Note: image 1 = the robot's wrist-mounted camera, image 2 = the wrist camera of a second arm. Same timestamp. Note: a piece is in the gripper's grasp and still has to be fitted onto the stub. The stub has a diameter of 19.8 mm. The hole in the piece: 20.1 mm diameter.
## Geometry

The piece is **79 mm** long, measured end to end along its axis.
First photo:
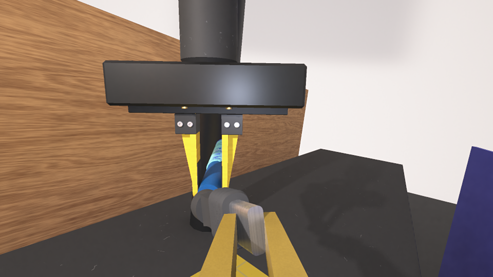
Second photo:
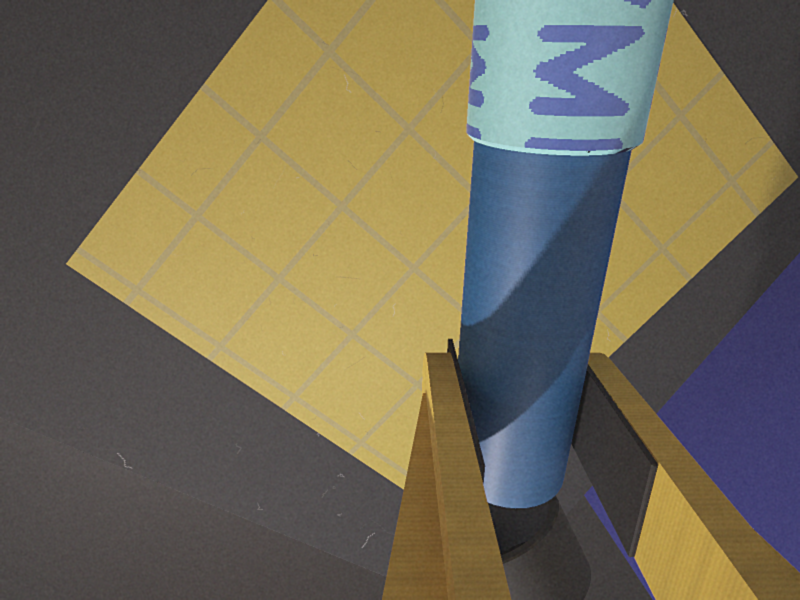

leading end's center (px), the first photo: (206, 204)
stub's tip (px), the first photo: (208, 195)
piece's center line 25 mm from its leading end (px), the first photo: (217, 210)
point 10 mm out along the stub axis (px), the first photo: (207, 201)
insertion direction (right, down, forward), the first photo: [-0.01, -0.25, 0.97]
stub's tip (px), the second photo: (506, 463)
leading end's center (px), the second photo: (498, 521)
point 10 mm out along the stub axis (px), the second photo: (500, 503)
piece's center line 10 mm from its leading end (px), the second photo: (520, 565)
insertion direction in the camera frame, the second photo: [0.01, -0.89, -0.45]
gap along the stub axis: 15 mm
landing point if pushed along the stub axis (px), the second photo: (506, 463)
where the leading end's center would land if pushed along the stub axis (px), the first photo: (208, 195)

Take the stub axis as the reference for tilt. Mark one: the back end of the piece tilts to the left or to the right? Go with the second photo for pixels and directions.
right

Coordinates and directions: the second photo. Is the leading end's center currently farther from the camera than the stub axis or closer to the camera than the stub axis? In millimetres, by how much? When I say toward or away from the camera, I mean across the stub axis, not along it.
0 mm

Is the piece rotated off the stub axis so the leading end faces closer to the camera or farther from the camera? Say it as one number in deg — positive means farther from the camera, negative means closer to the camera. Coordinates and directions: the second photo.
12.4

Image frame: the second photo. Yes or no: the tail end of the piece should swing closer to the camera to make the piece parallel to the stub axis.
no
